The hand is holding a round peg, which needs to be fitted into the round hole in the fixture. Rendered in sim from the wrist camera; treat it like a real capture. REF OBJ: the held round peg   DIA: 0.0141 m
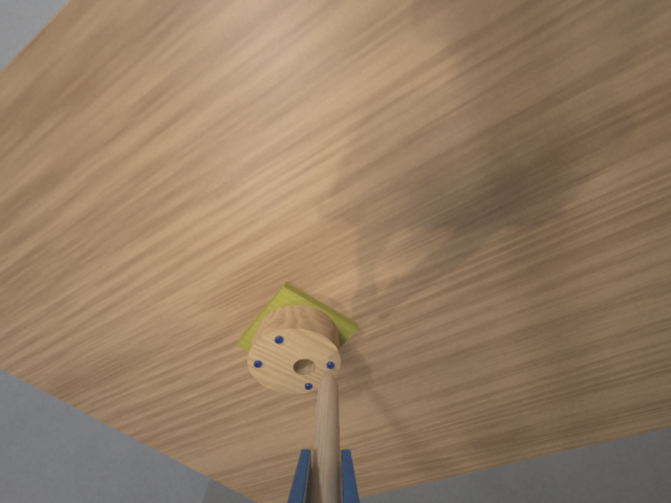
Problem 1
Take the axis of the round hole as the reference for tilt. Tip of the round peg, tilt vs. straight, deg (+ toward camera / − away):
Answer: -6°
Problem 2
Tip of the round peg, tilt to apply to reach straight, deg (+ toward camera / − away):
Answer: 6°
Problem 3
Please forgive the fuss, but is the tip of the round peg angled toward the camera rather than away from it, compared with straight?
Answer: No
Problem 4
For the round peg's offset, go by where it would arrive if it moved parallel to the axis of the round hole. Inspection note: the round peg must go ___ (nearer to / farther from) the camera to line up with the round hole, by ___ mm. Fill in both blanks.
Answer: Farther from, 3.2 mm
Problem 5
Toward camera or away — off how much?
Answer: 3.2 mm toward the camera.
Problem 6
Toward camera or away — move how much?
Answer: 3.2 mm away from the camera.
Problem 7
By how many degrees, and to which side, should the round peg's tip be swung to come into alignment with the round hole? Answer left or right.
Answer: 4 degrees, left
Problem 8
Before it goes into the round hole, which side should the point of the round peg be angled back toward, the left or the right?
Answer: It should be angled back toward the left.
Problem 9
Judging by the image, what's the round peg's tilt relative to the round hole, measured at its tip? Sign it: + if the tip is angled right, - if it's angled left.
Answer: 4°
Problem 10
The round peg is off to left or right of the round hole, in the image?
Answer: Right
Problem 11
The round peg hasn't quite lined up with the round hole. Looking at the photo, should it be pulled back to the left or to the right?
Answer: It should be pulled back to the left.
